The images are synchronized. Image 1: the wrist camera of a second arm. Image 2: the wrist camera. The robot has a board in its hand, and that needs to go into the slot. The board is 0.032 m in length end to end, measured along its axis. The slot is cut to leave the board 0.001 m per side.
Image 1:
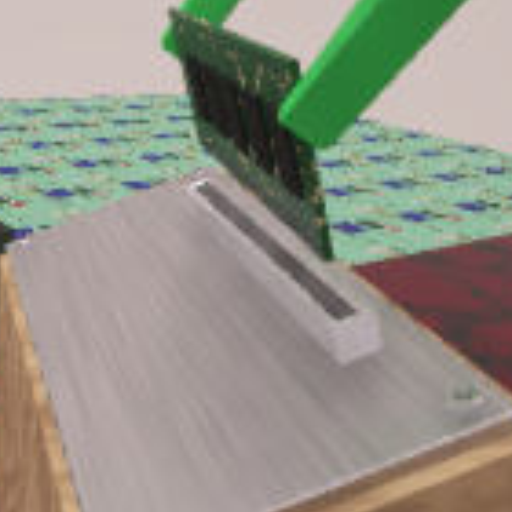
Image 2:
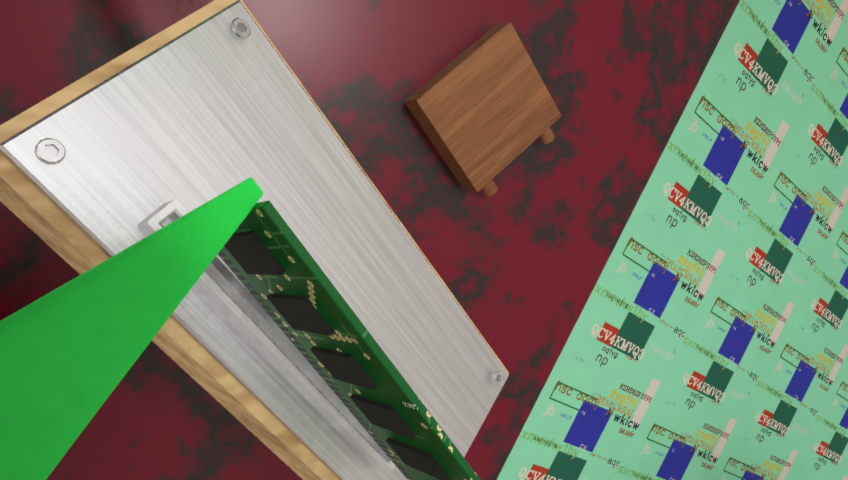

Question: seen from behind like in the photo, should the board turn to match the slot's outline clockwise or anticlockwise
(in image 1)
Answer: anticlockwise

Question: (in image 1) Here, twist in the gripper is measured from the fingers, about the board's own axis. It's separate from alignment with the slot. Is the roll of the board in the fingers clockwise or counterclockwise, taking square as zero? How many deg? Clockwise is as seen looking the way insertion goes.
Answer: 0°

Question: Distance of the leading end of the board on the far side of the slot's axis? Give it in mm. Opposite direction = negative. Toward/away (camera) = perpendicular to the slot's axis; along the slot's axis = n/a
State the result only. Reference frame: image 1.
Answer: 1.2

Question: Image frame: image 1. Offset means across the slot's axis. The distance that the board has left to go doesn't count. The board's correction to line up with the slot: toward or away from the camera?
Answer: Toward

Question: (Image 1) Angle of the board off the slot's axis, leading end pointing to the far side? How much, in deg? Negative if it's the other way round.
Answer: -1
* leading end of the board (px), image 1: [253, 190]
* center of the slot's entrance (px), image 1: [258, 234]
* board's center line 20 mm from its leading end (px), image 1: [232, 92]
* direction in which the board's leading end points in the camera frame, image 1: [0.28, 0.86, 0.43]
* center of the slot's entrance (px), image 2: [296, 352]
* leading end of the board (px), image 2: [314, 364]
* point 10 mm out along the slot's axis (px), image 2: [319, 356]
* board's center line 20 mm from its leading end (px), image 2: [367, 378]
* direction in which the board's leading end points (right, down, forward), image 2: [-0.65, 0.04, 0.76]
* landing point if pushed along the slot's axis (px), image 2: [294, 360]
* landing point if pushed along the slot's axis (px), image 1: [264, 230]

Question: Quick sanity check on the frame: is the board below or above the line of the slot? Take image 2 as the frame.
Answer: Below

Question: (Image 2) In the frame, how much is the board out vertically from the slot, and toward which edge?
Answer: 1.8 mm, toward the bottom edge
